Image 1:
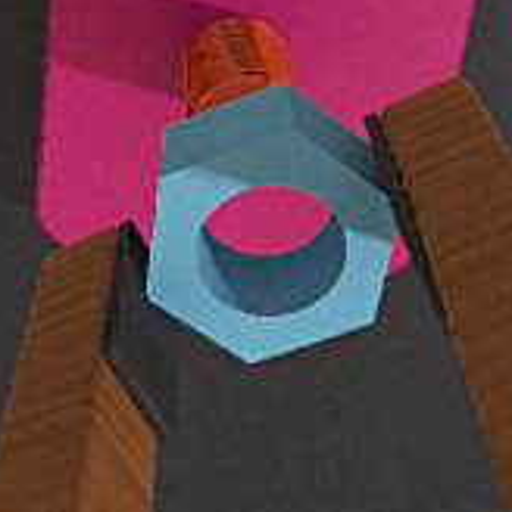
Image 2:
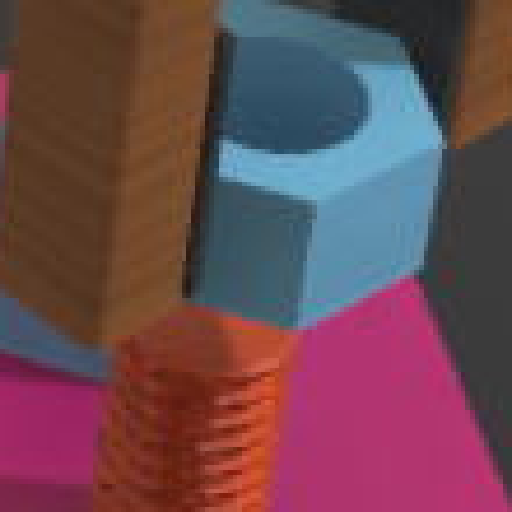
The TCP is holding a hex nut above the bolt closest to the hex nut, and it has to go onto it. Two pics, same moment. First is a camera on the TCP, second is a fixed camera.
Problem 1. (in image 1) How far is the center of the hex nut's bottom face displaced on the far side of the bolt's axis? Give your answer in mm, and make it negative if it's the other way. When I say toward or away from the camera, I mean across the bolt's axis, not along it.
+3.5

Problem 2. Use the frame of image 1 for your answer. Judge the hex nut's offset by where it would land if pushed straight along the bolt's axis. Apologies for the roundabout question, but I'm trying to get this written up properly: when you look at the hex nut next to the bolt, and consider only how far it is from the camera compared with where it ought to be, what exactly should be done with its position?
Move it closer to the camera

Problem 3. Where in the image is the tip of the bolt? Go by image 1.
[247, 135]

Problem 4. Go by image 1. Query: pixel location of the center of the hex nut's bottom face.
[265, 195]

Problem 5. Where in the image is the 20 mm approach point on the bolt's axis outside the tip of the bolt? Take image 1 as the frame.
[256, 190]

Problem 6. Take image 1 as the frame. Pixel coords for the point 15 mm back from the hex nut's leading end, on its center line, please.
[270, 246]

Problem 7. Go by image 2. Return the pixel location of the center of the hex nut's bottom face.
[254, 223]

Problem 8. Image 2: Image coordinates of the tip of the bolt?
[208, 317]

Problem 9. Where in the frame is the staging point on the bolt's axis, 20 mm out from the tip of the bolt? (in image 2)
[234, 168]

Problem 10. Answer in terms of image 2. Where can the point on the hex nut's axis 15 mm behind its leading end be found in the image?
[271, 109]

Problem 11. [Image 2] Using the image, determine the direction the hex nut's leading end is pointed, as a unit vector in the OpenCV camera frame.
[-0.10, 0.84, 0.53]

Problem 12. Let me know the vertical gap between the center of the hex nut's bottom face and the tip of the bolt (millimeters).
15.0 mm

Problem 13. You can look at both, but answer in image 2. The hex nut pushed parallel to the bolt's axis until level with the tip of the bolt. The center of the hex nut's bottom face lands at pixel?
[234, 334]

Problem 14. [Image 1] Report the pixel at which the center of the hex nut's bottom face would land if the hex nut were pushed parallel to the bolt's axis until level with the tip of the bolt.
[258, 154]

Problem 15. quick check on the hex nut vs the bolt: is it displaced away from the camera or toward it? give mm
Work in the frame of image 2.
toward the camera, 2.2 mm

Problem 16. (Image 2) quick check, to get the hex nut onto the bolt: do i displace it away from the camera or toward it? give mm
away from the camera, 2.2 mm

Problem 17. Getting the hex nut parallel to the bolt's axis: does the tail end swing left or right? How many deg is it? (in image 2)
Right, 1.1°

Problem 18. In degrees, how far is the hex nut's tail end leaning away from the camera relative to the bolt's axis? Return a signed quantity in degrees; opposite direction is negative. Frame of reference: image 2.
-1.5
